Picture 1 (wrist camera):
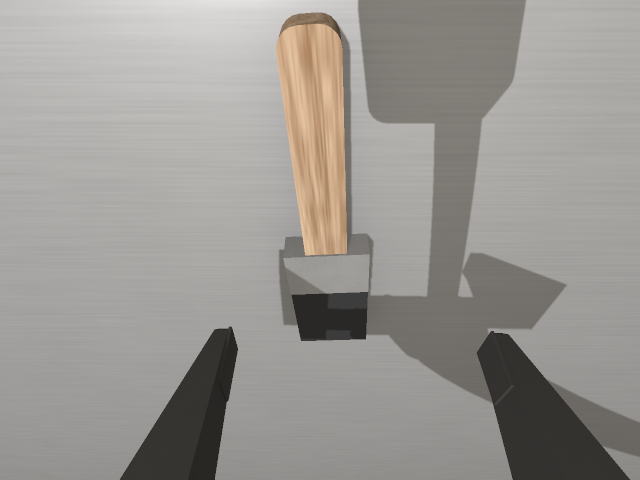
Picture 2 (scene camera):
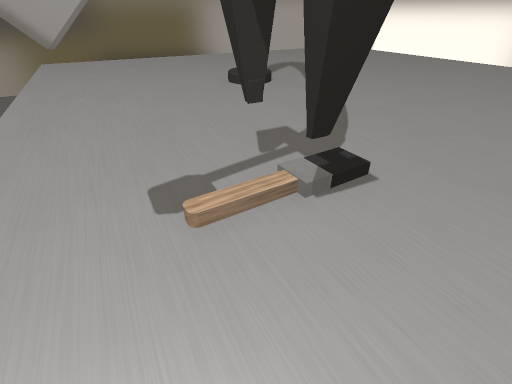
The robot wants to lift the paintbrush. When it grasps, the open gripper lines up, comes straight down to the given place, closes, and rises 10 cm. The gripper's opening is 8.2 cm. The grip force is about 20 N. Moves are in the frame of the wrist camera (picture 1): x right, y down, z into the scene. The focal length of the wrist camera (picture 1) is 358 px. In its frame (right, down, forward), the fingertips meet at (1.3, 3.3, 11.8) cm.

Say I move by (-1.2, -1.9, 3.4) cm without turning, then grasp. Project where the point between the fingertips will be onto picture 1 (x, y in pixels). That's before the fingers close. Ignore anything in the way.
(322, 271)

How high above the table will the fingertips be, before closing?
1.8 cm

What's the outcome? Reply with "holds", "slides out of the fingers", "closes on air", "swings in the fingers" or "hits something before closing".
closes on air
